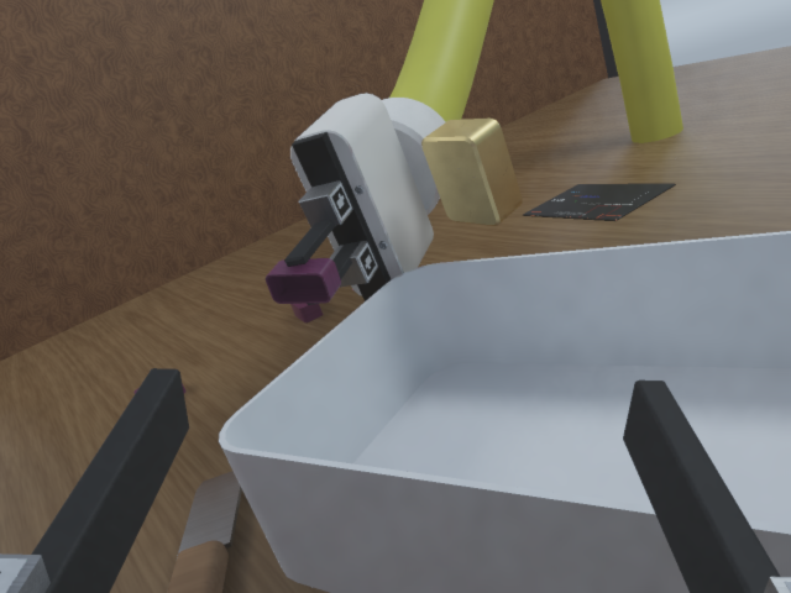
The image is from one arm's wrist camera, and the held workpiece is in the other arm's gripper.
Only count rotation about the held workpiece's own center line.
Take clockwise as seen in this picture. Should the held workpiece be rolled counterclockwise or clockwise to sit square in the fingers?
Counterclockwise
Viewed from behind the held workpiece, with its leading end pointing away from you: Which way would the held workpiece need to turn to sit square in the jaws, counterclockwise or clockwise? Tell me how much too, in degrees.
Clockwise, 8 deg
